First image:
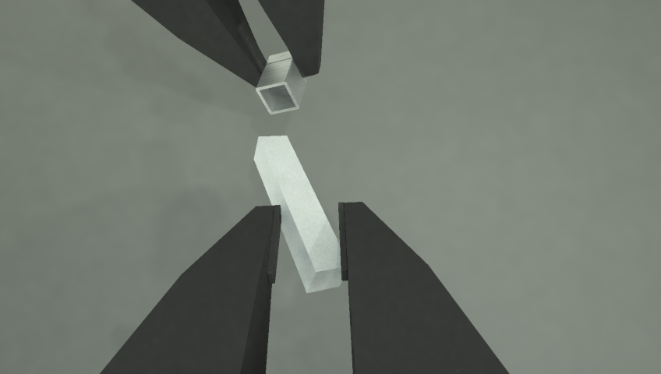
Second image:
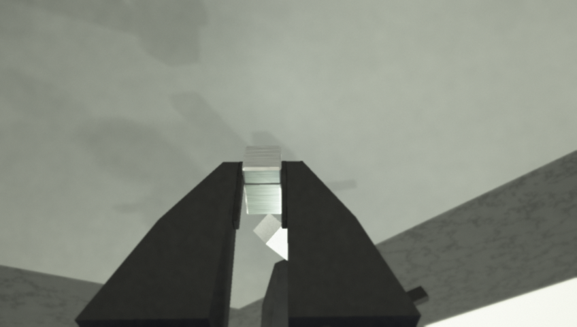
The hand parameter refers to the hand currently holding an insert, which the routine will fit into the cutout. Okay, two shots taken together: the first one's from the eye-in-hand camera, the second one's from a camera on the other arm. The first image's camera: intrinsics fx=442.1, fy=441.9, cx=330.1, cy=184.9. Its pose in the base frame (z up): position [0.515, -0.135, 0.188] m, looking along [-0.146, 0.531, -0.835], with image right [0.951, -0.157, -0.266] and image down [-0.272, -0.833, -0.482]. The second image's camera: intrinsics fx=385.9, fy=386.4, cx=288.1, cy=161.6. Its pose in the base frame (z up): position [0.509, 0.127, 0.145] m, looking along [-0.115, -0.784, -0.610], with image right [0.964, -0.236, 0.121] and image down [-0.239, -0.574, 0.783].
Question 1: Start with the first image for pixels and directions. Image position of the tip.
[270, 147]

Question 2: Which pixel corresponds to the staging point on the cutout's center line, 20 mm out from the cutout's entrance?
[266, 131]

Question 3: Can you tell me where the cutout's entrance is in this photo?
[277, 98]

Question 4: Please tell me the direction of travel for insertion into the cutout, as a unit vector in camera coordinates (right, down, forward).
[0.14, -0.75, 0.64]

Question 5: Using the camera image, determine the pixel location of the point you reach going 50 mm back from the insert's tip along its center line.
[315, 250]

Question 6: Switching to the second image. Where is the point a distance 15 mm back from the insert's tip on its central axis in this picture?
[283, 240]

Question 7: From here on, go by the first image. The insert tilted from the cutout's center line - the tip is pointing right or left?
Left

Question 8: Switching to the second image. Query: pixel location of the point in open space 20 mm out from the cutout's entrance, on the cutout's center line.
[267, 232]

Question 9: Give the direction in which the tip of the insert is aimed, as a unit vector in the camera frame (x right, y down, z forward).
[-0.48, -0.55, -0.69]

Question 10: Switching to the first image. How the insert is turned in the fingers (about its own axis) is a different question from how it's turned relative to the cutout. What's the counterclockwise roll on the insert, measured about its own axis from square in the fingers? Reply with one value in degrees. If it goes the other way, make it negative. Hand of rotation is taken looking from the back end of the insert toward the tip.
-19

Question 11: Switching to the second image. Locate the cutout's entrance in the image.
[265, 201]

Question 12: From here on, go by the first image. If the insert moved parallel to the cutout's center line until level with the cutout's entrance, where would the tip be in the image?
[282, 108]

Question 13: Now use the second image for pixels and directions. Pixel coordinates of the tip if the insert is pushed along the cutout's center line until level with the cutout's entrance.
[265, 191]

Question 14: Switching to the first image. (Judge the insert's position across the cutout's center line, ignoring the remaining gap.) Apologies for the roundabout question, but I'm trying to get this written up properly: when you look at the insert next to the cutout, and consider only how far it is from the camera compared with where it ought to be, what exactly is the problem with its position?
It's too far from the camera

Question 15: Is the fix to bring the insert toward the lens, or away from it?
Toward the lens, 4.3 mm.

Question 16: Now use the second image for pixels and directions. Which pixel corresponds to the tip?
[267, 227]

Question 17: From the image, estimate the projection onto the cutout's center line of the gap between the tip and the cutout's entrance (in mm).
23.1 mm

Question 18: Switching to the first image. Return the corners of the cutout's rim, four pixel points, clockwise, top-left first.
[259, 90], [284, 84], [296, 106], [271, 111]

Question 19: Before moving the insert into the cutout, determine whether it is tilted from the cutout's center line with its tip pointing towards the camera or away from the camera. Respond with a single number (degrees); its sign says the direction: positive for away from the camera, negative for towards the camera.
+11

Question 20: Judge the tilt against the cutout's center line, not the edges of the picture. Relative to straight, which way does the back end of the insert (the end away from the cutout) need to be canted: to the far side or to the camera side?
Far side

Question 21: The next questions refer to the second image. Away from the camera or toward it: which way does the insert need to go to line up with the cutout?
toward

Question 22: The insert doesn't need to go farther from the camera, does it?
No, it doesn't.

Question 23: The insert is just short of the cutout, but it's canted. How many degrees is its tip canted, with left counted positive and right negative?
+29°
